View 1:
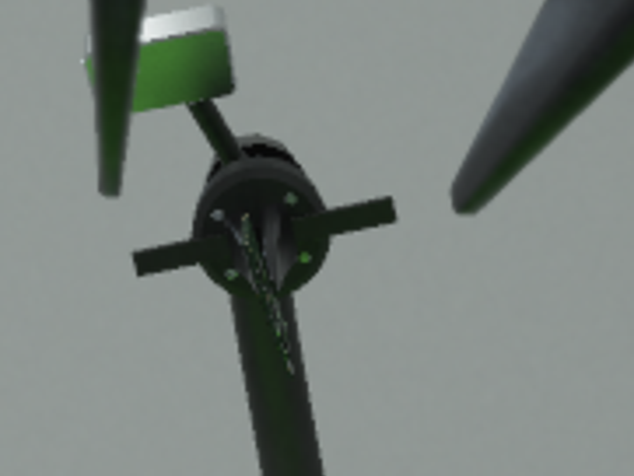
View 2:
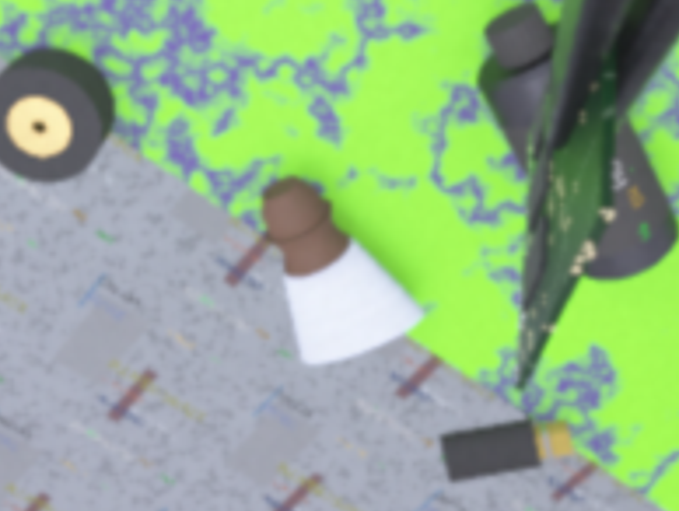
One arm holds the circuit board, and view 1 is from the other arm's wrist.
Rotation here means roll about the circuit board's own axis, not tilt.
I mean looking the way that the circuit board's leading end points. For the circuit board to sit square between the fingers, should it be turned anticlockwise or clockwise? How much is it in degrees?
5.7° anticlockwise

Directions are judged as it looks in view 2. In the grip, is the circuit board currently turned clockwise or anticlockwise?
clockwise

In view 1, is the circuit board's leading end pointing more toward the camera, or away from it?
toward

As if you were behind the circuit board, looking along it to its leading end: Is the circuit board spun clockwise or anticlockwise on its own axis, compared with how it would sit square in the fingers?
clockwise

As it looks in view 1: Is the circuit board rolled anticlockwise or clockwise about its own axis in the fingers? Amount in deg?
5.7° anticlockwise
